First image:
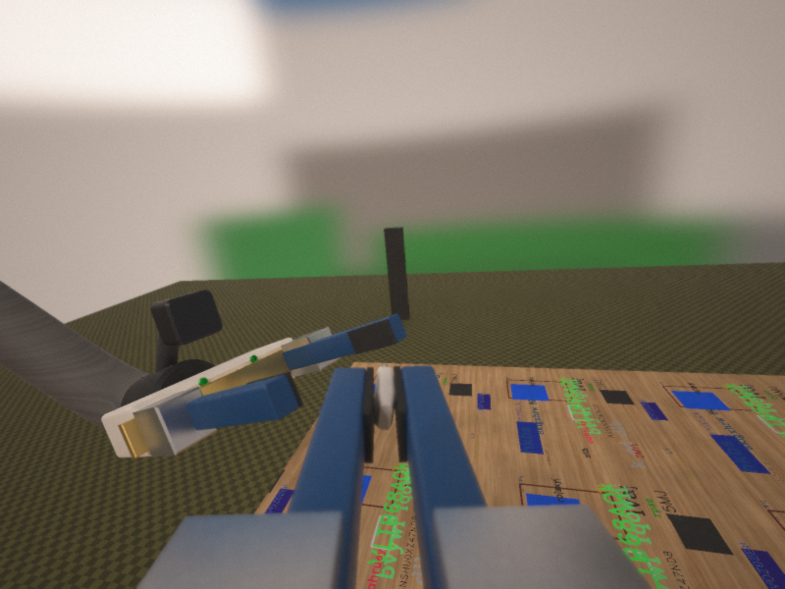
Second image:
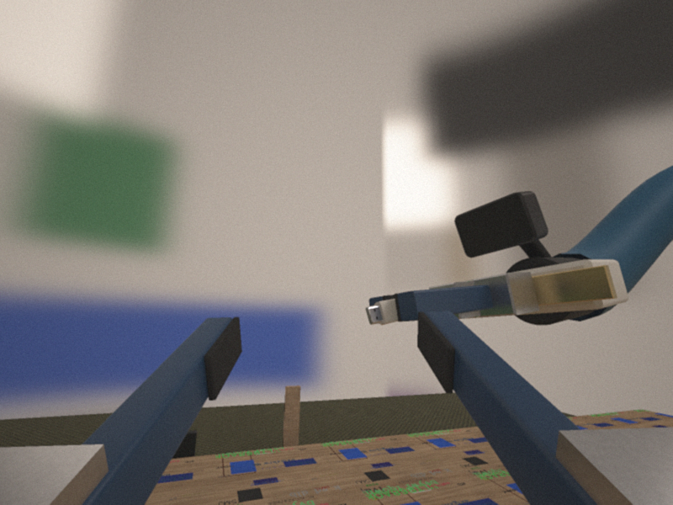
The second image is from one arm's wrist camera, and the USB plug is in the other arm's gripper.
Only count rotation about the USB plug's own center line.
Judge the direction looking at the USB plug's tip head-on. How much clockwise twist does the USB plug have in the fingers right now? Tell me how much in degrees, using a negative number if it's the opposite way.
-8
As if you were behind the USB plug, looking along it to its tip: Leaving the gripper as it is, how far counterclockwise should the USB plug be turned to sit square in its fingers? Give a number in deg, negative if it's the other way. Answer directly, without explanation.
8
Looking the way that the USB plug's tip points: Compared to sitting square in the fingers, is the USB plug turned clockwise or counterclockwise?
clockwise
